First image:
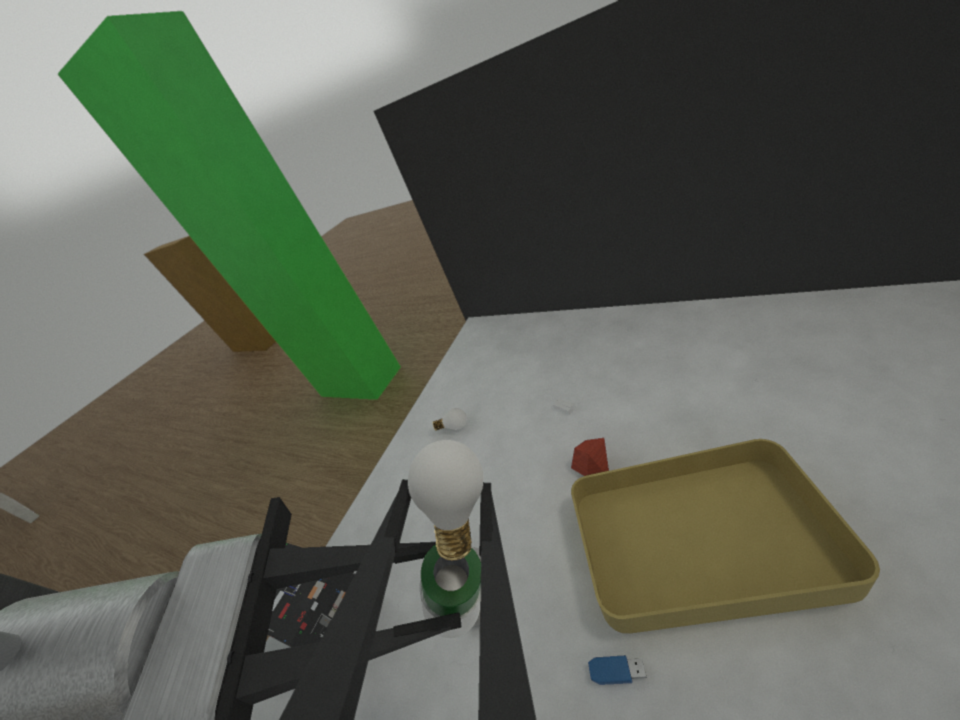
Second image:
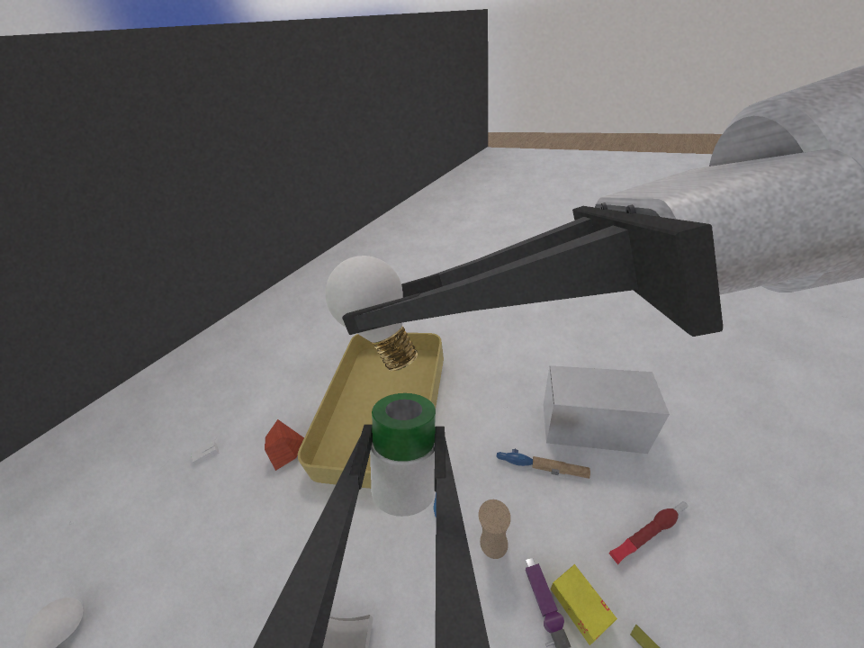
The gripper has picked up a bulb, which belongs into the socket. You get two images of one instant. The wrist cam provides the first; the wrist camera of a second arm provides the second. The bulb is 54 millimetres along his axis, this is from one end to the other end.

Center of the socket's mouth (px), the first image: (451, 570)
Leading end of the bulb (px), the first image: (454, 547)
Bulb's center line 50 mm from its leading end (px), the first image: (442, 453)
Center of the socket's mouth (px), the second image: (403, 409)
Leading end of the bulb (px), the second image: (402, 361)
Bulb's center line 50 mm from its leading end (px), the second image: (350, 269)
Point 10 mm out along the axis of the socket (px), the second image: (403, 391)
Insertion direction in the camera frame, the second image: [-0.02, 0.95, 0.31]
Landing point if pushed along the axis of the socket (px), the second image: (402, 407)
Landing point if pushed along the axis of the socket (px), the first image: (454, 568)
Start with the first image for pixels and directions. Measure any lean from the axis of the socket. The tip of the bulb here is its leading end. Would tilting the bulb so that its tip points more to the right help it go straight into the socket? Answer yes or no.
no
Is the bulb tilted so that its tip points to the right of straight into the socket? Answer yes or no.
yes
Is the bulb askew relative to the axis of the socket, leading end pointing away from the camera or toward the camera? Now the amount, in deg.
Toward, 26°
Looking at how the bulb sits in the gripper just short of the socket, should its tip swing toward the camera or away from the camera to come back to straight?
Its tip should swing 26° away from the camera.
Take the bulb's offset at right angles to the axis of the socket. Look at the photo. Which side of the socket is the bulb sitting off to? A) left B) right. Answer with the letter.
B
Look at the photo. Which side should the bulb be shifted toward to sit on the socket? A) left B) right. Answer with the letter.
A
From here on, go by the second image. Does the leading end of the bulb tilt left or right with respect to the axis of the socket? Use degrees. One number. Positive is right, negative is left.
+27
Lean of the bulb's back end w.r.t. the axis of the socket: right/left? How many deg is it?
Left, 27°
